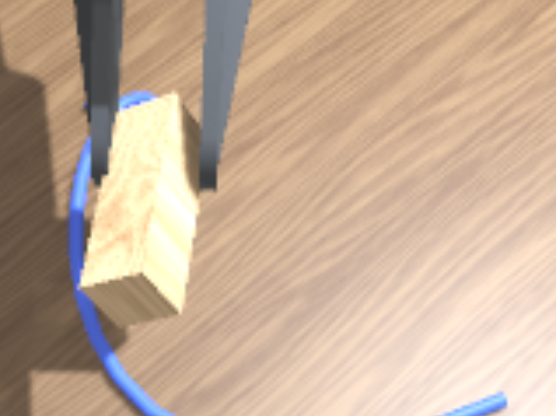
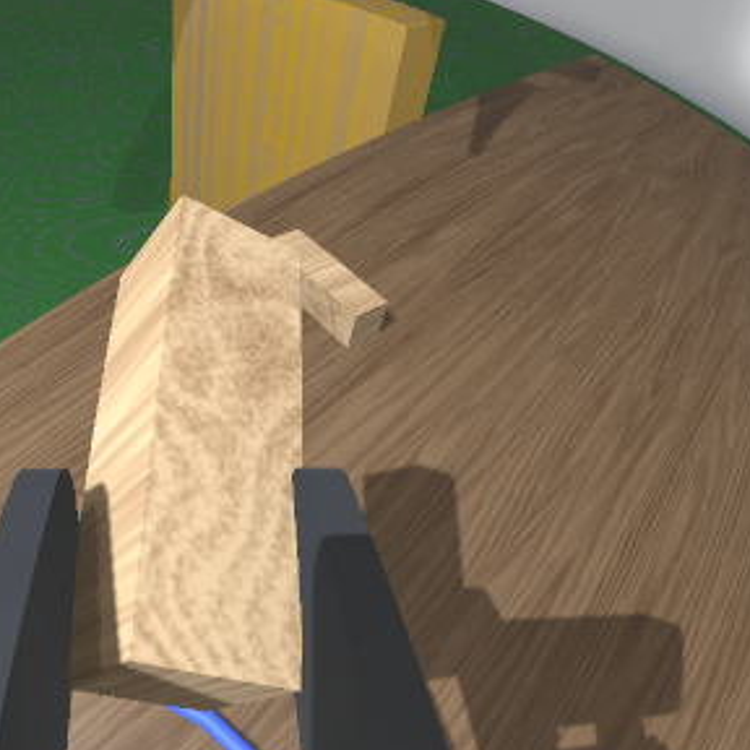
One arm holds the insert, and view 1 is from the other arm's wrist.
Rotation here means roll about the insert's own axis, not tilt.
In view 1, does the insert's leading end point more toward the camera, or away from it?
Toward
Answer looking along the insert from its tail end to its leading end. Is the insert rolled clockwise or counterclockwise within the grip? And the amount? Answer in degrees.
Clockwise, 29°
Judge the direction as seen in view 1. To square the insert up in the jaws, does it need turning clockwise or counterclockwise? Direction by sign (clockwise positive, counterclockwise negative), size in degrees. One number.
29
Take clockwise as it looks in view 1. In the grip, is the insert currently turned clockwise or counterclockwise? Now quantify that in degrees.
Counterclockwise, 29°
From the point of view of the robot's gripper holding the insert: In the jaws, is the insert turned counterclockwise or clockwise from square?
Clockwise
